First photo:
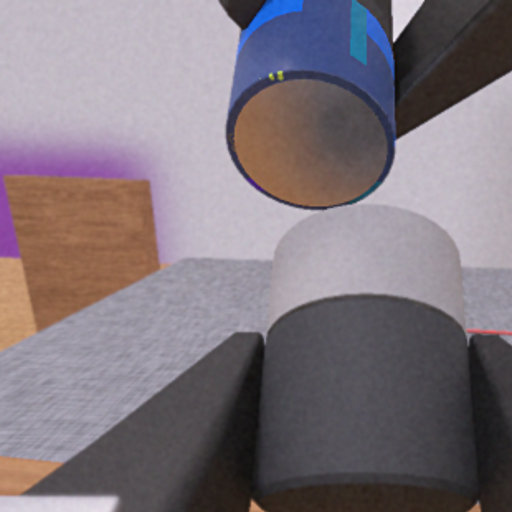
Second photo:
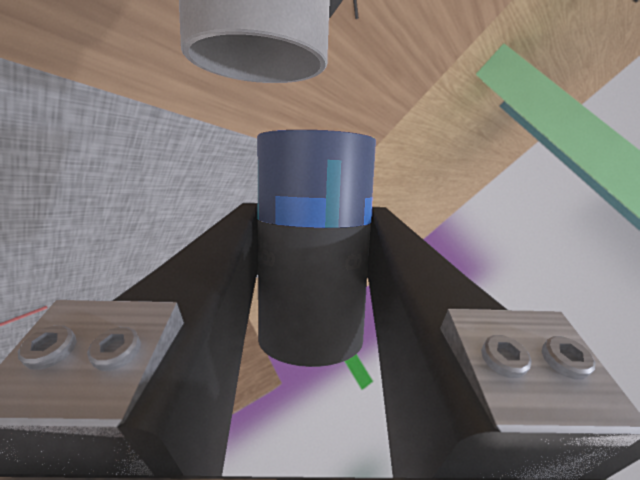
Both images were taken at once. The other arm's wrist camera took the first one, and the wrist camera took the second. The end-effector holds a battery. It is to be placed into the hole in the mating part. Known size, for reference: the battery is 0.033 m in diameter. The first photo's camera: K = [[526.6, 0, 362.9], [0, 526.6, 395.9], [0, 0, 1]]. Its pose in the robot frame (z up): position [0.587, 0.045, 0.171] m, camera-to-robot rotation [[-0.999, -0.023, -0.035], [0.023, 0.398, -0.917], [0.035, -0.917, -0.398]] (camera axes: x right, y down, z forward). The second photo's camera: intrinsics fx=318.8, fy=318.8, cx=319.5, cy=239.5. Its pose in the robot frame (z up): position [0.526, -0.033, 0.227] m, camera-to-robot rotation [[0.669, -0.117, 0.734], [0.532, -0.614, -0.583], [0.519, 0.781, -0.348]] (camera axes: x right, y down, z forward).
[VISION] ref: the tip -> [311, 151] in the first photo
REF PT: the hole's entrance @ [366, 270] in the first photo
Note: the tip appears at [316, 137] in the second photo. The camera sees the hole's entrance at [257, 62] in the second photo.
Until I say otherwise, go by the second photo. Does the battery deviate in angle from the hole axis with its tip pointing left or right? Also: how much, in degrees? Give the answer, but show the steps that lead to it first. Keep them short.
Tip at [316, 137]
50 mm back along its center line: [311, 305]
If it were straight, that would be at [311, 305]
The difference has a component of 0.0 px left
At about 3.21 px/mm, that's 0.0 / 3.21 = 0.0 mm
Its back end leans asin(0.0 / 50) = 0° that way
Answer: 0°
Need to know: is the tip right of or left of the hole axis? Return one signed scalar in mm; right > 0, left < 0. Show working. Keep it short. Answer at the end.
Tip at [316, 137], hole at [257, 62]
Gap along the axis ≈ 18.7 mm
Pushed straight in, it lands at [319, 65]
Its miss has a component of 62.0 px right
Scale that way ≈ 3.73 px/mm
Offset = 62.0 / 3.73 = 16.6 mm
Answer: 16.6
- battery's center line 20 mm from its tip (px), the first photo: [315, 81]
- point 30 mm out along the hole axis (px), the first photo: [367, 160]
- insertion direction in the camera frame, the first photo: [-0.01, 0.92, -0.40]
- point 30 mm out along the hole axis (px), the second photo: [257, 176]
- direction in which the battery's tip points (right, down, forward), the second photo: [0.03, -0.98, -0.19]
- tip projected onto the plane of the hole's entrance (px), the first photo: [306, 227]
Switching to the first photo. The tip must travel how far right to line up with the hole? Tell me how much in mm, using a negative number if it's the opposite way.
11.7
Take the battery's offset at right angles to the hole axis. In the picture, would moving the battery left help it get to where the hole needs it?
No
